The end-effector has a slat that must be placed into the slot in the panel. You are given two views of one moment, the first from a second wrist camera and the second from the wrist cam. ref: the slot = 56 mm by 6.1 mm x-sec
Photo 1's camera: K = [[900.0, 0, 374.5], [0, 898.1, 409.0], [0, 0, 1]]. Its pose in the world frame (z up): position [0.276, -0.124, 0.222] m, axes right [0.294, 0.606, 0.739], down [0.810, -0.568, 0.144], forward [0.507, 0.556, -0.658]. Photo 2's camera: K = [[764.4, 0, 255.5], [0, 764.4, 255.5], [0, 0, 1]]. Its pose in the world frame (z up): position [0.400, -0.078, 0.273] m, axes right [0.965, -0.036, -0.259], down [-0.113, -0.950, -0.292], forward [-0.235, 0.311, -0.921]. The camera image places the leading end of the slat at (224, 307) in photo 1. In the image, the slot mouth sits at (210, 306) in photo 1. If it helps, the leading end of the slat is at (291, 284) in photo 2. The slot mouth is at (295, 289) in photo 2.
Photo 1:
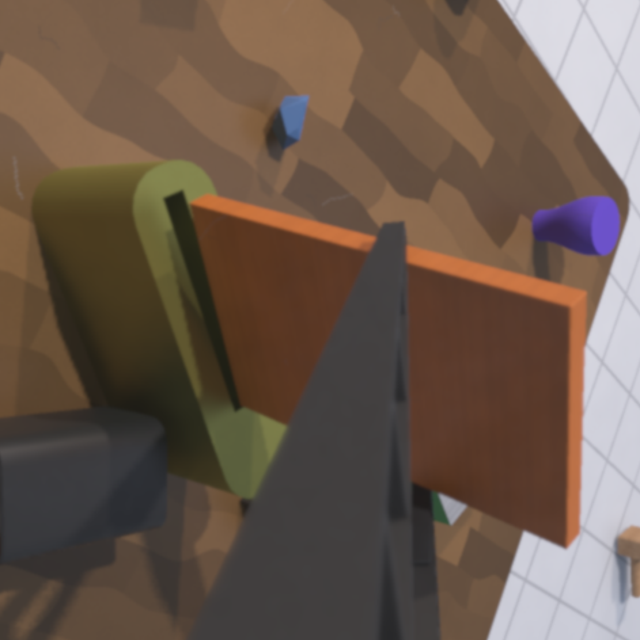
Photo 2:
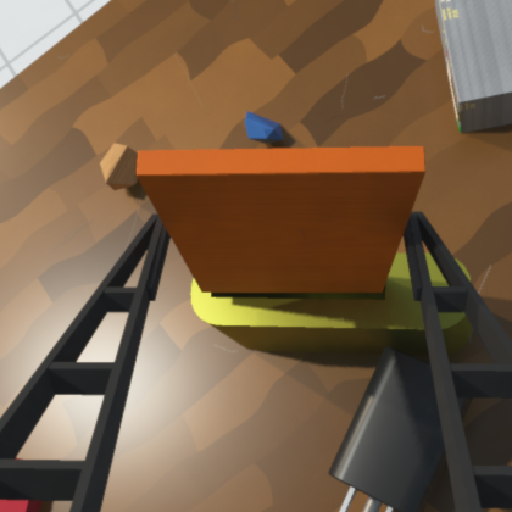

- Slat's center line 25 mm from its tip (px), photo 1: (300, 334)
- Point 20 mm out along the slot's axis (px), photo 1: (264, 312)
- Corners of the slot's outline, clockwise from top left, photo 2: (212, 279), (385, 280), (385, 299), (210, 297)
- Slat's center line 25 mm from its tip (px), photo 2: (289, 261)
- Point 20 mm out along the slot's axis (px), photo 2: (281, 271)
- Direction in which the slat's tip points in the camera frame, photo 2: [0.07, 0.29, 0.95]
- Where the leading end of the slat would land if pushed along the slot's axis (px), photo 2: (295, 288)
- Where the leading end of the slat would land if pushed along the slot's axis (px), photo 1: (210, 305)

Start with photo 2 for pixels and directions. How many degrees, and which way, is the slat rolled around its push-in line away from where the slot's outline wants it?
3° counterclockwise.

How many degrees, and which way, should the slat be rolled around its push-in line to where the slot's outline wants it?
3° clockwise.

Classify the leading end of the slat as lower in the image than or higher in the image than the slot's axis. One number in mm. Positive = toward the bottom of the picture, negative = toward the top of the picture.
-0.2

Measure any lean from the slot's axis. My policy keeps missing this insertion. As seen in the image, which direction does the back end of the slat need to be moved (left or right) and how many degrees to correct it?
Left, 11 degrees

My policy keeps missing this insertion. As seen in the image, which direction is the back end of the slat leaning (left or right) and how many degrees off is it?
Right, 11 degrees

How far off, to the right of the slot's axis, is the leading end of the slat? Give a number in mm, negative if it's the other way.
-0.2
